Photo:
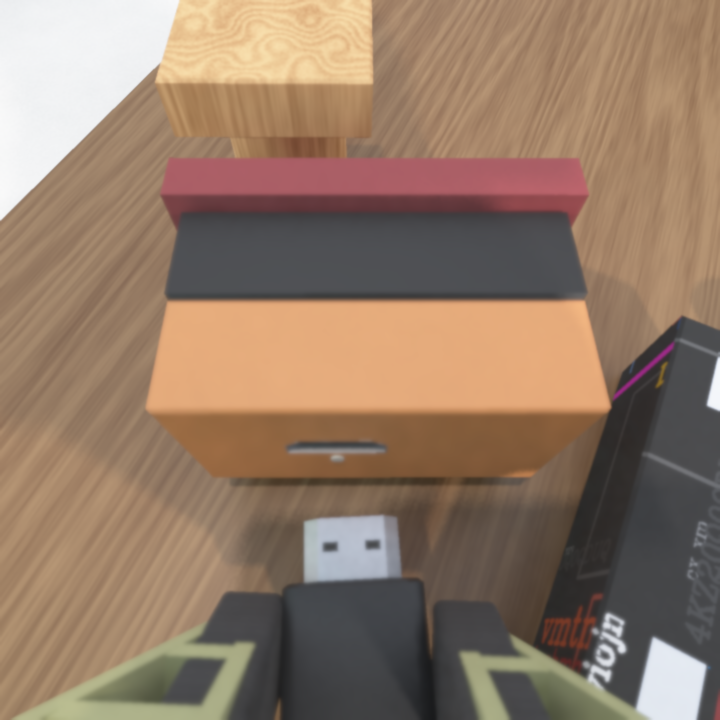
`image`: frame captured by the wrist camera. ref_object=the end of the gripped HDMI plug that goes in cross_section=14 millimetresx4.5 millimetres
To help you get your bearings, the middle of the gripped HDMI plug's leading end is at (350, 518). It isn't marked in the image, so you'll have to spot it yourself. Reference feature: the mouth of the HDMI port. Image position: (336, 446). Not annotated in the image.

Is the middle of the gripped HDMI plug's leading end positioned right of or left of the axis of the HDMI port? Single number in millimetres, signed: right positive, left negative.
+2.3

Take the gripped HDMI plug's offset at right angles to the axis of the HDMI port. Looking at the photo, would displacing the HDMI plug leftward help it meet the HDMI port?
Yes

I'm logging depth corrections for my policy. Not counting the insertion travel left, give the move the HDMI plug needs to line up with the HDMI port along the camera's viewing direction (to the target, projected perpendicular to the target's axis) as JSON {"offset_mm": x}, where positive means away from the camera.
{"offset_mm": -7.9}

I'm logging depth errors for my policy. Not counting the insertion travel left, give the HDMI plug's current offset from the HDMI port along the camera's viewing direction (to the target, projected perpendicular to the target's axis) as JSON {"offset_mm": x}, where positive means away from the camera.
{"offset_mm": 7.9}

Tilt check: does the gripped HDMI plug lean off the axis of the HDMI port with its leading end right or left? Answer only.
left

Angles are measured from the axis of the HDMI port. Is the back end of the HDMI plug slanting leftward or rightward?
It slants rightward.
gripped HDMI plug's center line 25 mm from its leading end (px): (358, 715)
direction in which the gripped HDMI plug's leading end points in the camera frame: [-0.05, -0.89, 0.46]
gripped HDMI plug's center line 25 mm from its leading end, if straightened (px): (349, 716)
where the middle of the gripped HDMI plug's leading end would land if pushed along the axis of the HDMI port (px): (350, 462)
